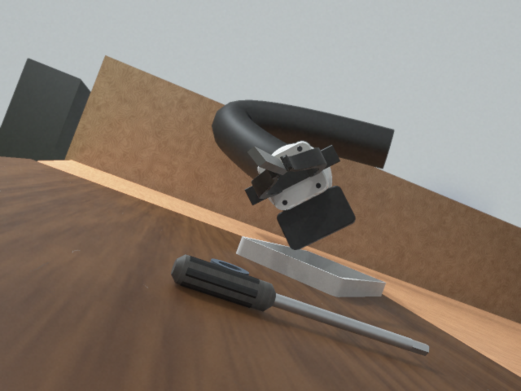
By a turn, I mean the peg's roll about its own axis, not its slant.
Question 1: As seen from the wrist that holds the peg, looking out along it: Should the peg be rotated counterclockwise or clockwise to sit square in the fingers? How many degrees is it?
counterclockwise, 12°

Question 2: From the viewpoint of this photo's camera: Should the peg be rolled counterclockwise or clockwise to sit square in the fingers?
clockwise

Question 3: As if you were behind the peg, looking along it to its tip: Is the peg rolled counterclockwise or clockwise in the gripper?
clockwise

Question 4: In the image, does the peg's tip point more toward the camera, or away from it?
toward
